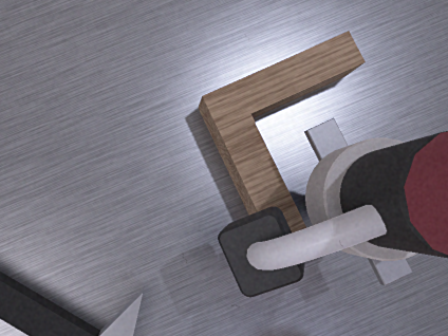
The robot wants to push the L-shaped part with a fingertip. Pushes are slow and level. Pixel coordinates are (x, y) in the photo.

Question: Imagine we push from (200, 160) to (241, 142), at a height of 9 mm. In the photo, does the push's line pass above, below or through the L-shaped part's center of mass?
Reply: Through it

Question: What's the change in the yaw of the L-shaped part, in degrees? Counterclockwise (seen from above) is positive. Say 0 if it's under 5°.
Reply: 0
